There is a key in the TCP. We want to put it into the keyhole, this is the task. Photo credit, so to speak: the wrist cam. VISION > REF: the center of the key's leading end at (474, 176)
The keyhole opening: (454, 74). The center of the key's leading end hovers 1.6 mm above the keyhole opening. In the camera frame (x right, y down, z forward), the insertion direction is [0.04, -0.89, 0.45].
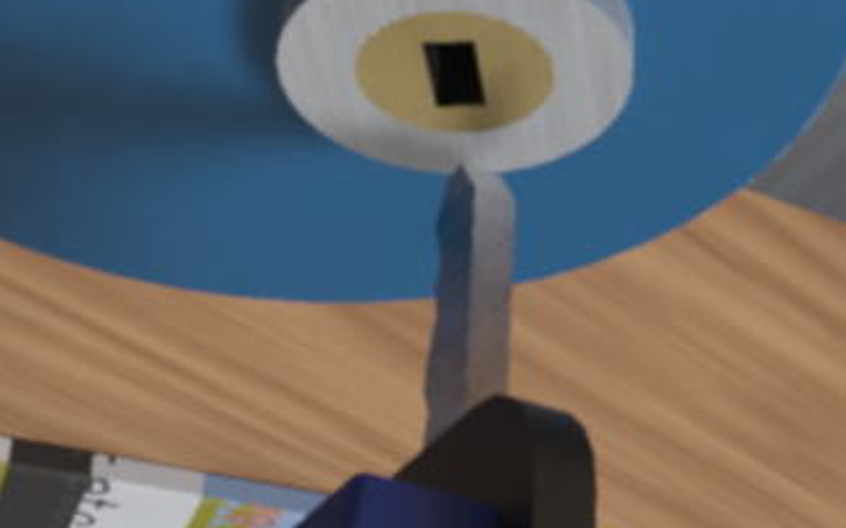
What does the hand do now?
Turn the key 34 degrees counterclockwise, as seen from its tail end. Move the key 1.5 mm left and 8.5 mm closer to the camera. Then guide it straight in.
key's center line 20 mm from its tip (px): (460, 460)
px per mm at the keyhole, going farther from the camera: 10.1
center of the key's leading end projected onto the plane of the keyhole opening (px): (475, 155)
